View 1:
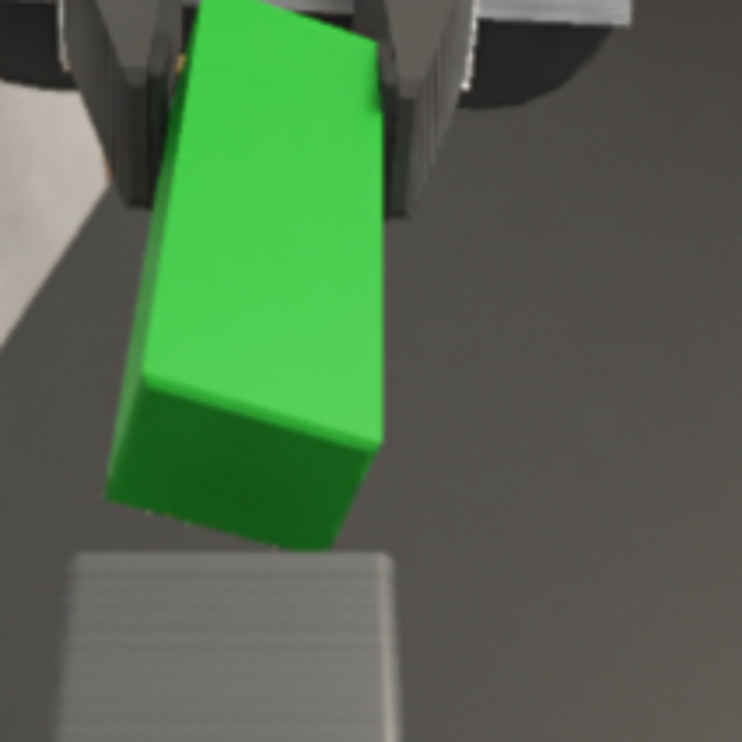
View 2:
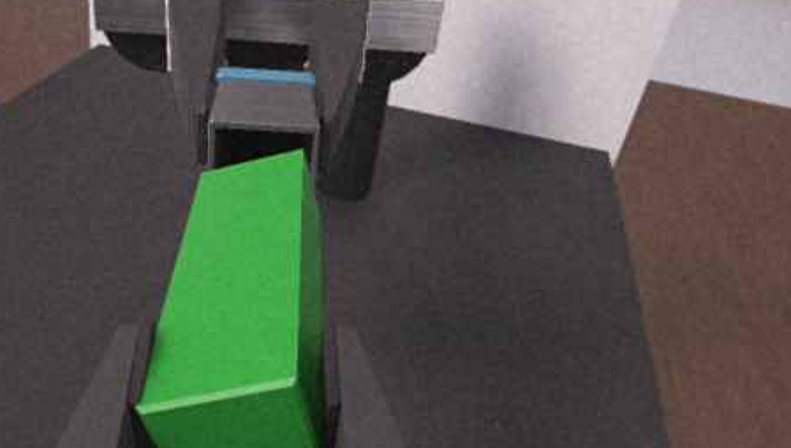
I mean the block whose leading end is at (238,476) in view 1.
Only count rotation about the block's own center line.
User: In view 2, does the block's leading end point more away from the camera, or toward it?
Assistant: Away
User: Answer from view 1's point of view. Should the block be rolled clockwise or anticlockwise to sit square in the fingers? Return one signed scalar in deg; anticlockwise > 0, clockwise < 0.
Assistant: 16
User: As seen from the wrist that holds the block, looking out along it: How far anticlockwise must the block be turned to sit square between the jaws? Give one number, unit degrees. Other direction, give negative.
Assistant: -16
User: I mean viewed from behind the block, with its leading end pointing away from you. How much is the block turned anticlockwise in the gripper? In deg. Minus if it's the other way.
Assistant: 16
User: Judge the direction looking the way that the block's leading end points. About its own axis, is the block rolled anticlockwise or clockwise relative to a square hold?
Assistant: Anticlockwise
